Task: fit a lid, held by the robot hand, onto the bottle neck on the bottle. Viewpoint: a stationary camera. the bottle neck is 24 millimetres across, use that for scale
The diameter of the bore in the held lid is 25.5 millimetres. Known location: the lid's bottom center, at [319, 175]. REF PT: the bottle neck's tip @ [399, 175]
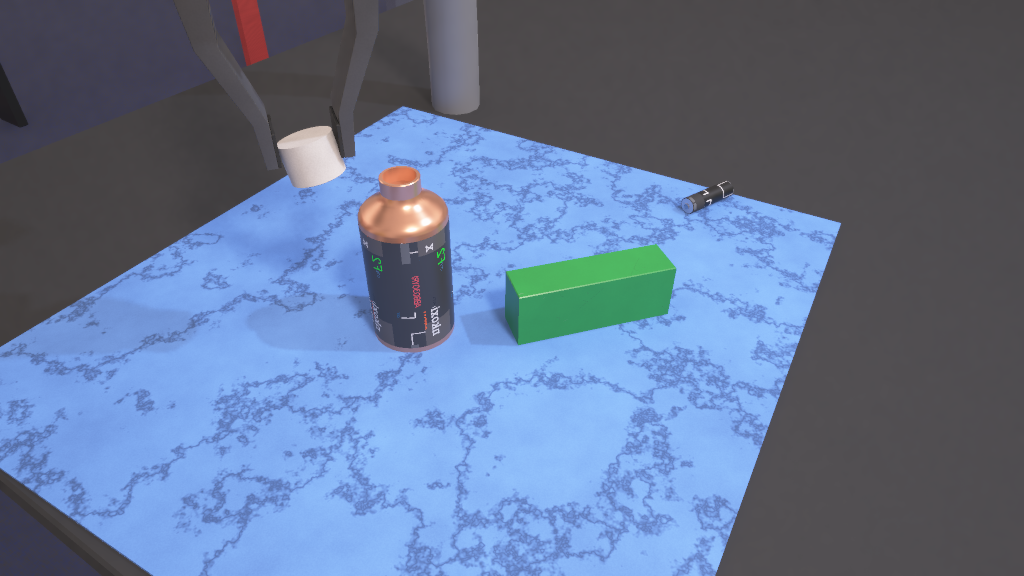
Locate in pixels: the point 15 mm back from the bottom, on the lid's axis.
[309, 150]
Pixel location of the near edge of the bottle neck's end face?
[401, 185]
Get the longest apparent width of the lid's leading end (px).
56
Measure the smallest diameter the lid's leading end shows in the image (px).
17
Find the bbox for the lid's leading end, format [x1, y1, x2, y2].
[292, 164, 345, 188]
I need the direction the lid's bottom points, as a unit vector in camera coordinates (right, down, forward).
[0.22, 0.83, 0.52]
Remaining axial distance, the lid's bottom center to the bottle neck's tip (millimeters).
8 mm
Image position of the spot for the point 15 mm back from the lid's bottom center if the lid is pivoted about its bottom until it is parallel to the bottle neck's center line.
[314, 151]
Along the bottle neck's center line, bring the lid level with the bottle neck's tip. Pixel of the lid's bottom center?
[321, 189]
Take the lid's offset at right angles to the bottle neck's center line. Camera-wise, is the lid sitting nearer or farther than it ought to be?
nearer
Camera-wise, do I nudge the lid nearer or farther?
farther
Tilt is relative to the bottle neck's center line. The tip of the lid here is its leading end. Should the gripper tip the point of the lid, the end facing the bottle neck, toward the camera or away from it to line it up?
Away from it
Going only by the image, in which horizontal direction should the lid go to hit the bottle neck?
Rightward
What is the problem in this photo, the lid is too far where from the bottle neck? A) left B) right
A
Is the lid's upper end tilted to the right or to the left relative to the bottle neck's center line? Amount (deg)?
11 deg left
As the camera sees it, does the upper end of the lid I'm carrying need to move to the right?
Yes
